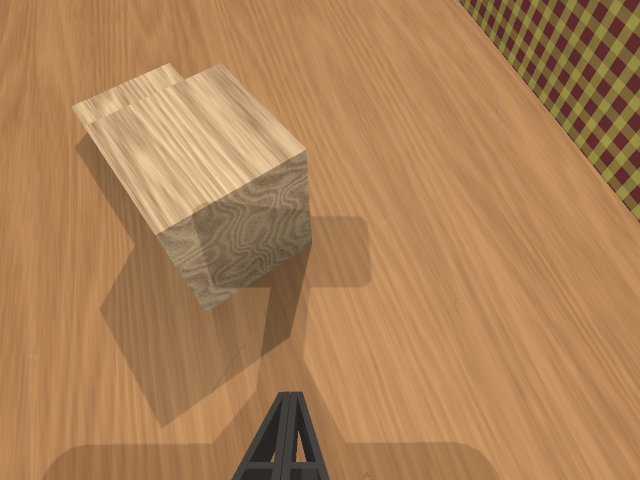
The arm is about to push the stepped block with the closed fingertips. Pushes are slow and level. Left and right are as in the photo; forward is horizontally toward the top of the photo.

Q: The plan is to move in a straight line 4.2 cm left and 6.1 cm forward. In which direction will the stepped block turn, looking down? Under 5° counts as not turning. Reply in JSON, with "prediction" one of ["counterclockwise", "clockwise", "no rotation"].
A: {"prediction": "clockwise"}

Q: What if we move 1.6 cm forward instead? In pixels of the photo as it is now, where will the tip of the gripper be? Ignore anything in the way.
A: (293, 352)

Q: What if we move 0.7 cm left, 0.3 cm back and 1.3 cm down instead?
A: (270, 425)

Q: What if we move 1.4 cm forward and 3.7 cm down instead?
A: (299, 385)

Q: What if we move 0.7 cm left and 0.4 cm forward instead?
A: (265, 393)

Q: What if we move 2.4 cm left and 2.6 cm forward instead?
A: (217, 320)
